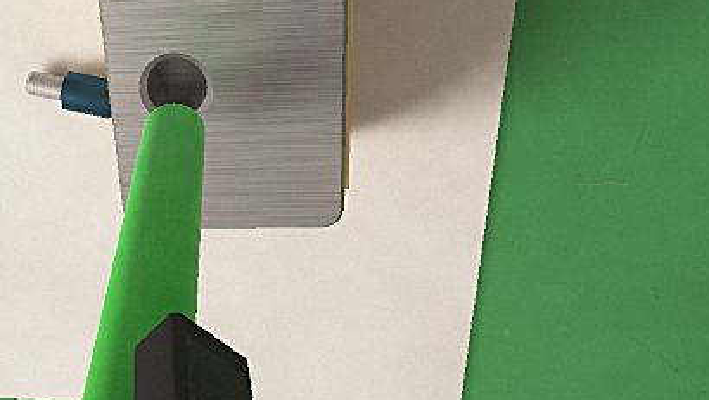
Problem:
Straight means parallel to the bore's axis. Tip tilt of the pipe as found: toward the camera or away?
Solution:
As found, the tip is tilted 2.7° away from the camera.
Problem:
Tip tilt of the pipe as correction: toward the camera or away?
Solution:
As correction, the tip should be tilted 2.7° toward the camera.
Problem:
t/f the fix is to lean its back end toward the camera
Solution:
false
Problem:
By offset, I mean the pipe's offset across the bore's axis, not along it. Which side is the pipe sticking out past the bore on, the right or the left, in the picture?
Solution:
right
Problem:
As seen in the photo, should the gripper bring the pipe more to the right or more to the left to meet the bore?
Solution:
It should bring it more to the left.
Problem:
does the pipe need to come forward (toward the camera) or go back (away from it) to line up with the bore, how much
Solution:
forward, 5 mm
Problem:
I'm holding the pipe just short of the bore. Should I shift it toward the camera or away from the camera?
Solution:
I should shift it toward the camera.
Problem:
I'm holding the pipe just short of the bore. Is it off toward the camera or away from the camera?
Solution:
It's off away from the camera.
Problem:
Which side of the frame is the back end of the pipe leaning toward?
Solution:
Right
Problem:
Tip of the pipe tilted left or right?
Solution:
Left
